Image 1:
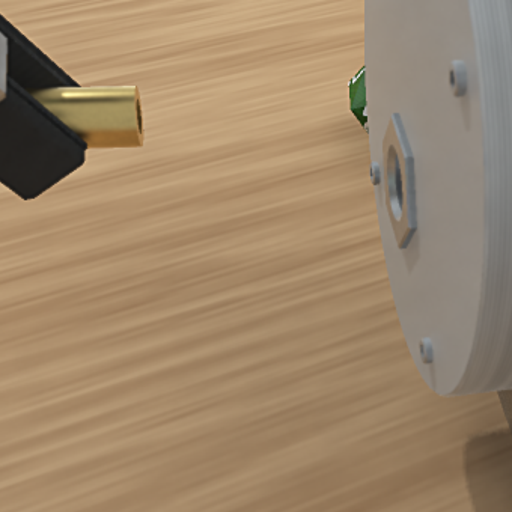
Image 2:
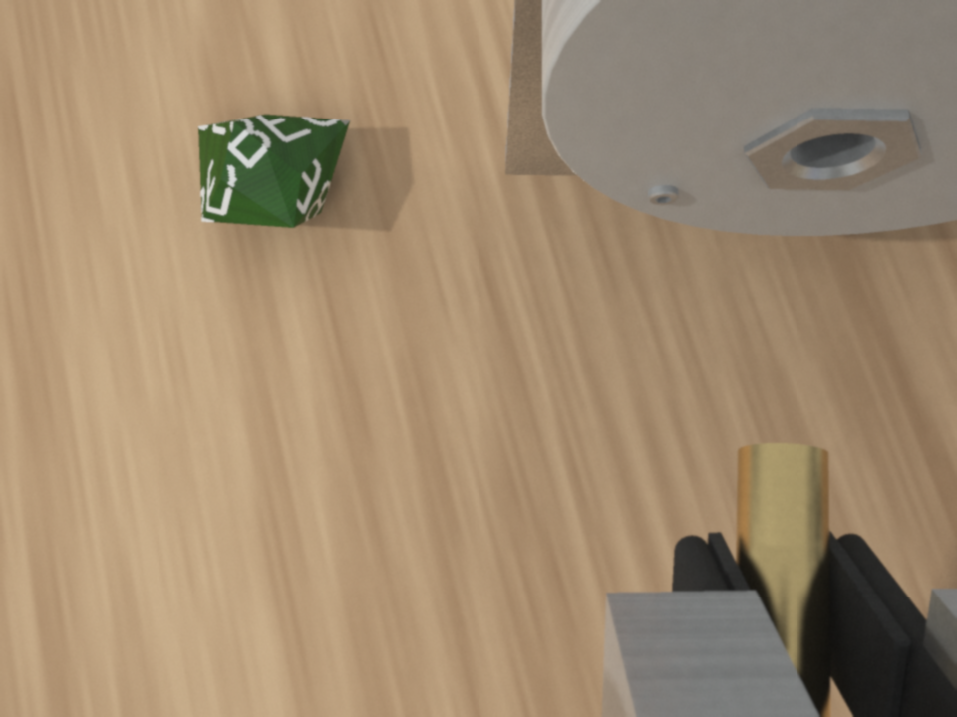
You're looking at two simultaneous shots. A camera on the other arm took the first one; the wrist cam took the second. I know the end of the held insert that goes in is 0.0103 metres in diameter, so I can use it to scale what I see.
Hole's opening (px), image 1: (394, 183)
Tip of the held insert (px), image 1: (139, 116)
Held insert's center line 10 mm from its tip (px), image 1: (79, 118)
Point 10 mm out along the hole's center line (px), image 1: (339, 187)
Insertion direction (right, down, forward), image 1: [0.98, -0.12, 0.19]
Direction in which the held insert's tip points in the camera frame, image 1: [0.99, -0.06, 0.14]
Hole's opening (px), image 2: (833, 157)
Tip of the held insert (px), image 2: (782, 452)
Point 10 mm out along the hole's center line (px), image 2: (839, 224)
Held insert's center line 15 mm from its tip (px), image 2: (782, 581)
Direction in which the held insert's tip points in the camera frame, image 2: [0.09, -0.96, 0.27]
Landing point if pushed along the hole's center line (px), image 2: (760, 123)
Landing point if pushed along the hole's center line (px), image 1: (383, 99)
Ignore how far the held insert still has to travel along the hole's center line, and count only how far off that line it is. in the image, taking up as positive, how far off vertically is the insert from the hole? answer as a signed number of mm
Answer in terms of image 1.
+15 mm
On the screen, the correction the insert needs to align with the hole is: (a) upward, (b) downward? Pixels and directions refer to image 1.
(b) downward
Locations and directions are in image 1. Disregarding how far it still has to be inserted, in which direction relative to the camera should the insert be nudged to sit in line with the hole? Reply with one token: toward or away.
toward
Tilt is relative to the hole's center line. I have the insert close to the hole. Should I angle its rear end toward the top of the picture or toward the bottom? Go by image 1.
Bottom
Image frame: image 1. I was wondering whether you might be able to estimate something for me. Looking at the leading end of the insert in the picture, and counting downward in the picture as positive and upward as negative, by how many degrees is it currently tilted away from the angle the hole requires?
+3°
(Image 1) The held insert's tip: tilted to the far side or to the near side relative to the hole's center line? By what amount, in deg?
3° to the near side
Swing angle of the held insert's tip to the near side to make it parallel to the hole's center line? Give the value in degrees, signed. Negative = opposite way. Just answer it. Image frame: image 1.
-3
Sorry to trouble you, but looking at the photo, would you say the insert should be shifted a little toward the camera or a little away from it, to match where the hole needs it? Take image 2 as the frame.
away
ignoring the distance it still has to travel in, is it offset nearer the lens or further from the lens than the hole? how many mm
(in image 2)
nearer the lens, 13 mm
